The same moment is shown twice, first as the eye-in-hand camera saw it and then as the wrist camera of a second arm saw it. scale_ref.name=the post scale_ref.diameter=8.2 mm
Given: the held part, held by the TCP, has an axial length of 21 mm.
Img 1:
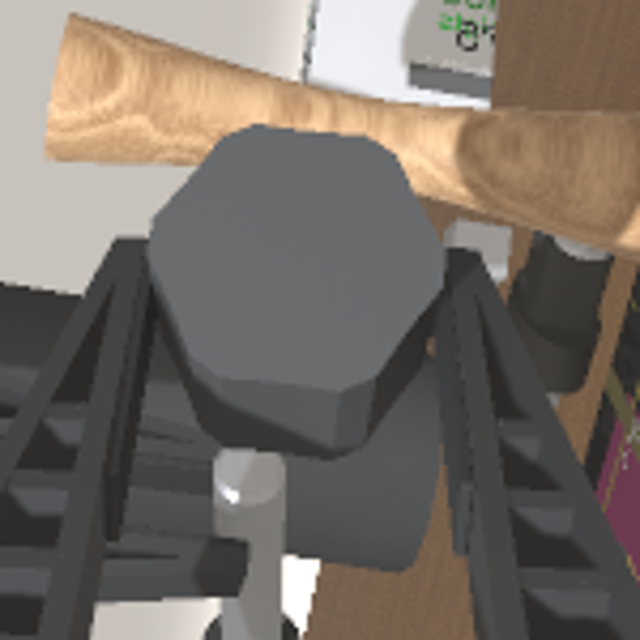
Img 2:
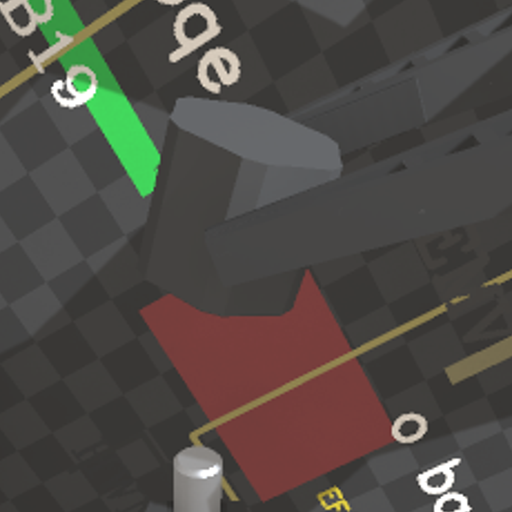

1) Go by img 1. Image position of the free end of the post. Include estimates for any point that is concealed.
[249, 468]
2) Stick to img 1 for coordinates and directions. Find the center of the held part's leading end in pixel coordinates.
[293, 337]
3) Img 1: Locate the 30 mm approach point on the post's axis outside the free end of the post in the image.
[246, 321]
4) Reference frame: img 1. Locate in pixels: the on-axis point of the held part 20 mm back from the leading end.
[296, 258]
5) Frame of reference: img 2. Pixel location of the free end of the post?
[198, 458]
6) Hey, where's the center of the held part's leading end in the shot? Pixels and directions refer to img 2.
[216, 276]
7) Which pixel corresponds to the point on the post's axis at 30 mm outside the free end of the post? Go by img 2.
[202, 295]
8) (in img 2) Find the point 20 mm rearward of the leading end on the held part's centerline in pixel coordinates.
[254, 142]
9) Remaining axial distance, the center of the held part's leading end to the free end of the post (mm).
31 mm
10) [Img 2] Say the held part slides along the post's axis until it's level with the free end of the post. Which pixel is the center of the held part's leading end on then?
[210, 441]
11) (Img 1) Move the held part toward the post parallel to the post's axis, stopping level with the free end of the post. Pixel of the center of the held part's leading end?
[289, 487]
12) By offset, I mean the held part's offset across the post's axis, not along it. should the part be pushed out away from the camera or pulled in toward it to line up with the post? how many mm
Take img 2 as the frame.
pulled in toward the camera, 5 mm
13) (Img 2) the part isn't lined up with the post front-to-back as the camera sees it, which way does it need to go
forward, toward the camera
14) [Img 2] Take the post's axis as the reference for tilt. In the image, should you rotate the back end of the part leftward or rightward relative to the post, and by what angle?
Leftward, 13°
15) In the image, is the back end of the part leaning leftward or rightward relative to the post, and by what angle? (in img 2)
Rightward, 13°
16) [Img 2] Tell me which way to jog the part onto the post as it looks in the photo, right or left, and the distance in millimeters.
Left, 2 millimeters
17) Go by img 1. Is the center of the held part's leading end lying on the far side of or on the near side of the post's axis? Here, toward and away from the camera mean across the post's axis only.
Near side
